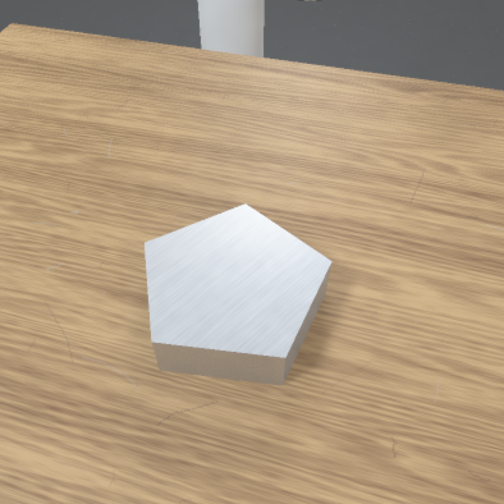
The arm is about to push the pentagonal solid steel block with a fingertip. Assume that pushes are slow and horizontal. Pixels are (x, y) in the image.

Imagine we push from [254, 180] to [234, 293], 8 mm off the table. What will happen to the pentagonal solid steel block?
It slides along with almost no turn.
